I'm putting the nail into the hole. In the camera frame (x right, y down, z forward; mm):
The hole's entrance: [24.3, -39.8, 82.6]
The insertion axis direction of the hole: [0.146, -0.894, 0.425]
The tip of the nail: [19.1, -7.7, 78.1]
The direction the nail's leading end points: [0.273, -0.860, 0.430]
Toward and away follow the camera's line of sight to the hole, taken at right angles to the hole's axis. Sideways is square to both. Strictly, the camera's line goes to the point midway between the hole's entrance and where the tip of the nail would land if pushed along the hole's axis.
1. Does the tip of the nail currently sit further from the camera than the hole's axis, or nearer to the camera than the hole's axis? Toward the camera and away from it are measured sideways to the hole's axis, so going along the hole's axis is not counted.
Further
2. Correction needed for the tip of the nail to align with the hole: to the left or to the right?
Right
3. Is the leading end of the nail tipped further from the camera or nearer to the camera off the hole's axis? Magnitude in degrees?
Further, 3 degrees
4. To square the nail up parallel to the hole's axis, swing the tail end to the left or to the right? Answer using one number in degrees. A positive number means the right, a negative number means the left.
7
